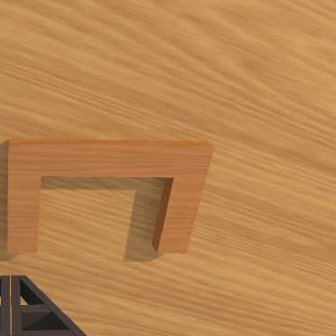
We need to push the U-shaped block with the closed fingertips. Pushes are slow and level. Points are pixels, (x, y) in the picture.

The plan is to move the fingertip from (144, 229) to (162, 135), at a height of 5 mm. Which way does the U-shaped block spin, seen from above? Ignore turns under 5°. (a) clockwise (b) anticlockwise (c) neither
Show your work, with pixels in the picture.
In the picture, it goes mostly up.
The center of mass is at (103, 185).
The push's line passes right of the center of mass.
Pushing up, right of the center of mass, turns it counterclockwise.
Answer: b
